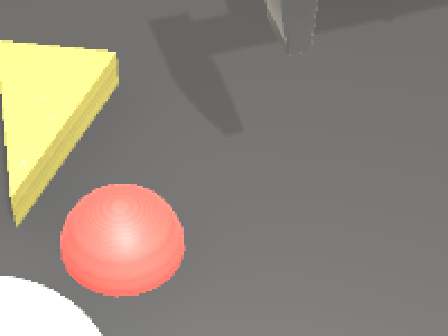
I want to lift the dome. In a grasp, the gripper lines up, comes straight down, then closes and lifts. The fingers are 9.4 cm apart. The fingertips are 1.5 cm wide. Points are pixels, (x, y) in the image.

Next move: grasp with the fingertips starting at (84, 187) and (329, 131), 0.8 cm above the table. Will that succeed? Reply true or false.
false
